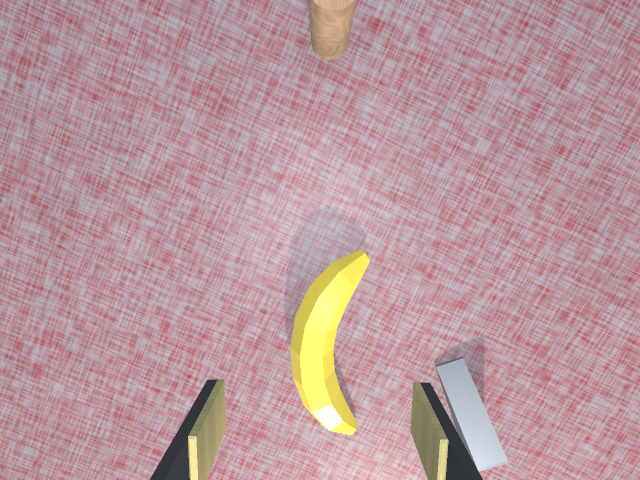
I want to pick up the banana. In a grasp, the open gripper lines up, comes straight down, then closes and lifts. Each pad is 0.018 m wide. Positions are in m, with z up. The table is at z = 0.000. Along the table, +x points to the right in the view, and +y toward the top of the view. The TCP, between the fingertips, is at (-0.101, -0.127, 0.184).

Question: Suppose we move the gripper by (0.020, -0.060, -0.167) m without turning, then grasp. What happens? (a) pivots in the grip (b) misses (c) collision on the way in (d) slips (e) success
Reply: c
